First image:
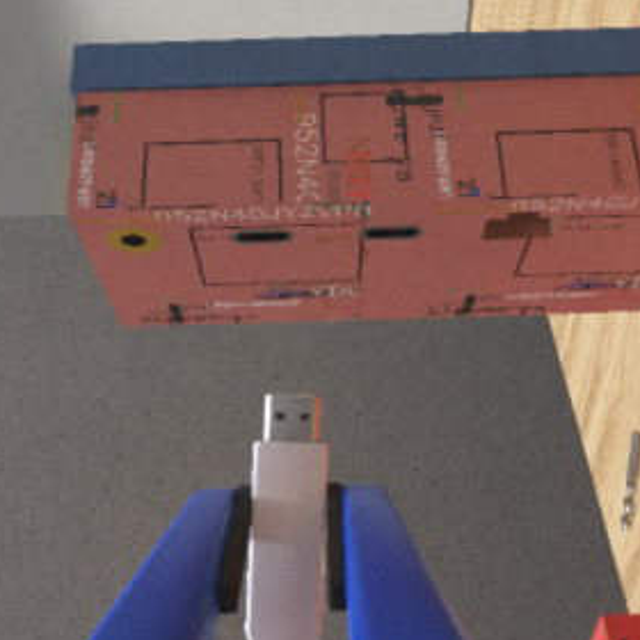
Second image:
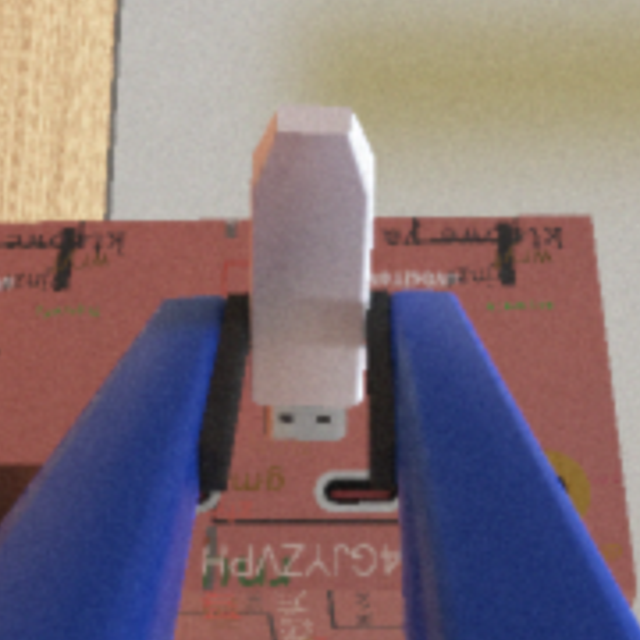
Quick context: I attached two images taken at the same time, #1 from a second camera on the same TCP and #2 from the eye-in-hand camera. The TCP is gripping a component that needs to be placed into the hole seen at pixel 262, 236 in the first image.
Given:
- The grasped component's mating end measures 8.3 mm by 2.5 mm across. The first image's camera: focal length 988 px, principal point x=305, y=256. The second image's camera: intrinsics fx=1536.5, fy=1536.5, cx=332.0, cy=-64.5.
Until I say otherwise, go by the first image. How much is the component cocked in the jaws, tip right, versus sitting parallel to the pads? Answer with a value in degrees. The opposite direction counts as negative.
4

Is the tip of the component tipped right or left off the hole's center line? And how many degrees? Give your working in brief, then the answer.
Tip at x=293, y=394
30 mm back along its center line: x=285, y=604
If it were straight, that would be at x=297, y=605
The difference has a component of 11.4 px left
At about 7.14 px/mm, that's 11.4 / 7.14 = 1.6 mm
Its back end leans asin(1.6 / 30) = 3° that way, so its tip points right
=> 3 deg right

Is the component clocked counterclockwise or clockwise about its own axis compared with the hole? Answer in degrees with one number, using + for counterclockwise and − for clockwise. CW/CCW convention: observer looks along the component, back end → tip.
1

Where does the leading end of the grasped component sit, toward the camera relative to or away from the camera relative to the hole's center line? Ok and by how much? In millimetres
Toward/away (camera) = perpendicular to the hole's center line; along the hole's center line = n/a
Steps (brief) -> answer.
The first image: tip at x=293, y=394, hole at x=262, y=236
The second image: tip at x=304, y=431, hole at x=361, y=491
Let g be the gap along the axis, d the offset away from the first image's camera, and s the offset to the right in the first image
s ≈ 4.7 mm
In the first image it looks 23.7 mm out along the axis: 0.88 g + 0.47 d - 0.01 s = 23.7
In the second image it looks 5.9 mm out along the axis: 0.39 g + 0.92 d + 0.09 s = 5.9
Solving: g = 30.8 mm, d = -7.1 mm
=> 7.1 mm toward

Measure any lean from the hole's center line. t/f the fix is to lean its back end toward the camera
true

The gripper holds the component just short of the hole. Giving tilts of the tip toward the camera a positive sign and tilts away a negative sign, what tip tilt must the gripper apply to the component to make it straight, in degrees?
-16°

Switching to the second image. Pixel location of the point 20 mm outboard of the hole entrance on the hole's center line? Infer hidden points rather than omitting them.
x=356, y=413

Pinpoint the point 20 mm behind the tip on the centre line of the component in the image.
x=309, y=284

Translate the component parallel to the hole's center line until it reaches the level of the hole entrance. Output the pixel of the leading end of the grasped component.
x=318, y=551

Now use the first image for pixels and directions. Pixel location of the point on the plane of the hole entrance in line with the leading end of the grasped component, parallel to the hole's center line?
x=290, y=215

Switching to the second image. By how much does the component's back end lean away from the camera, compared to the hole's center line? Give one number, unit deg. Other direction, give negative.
15

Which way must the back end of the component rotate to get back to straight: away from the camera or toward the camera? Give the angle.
Toward the camera, 15°
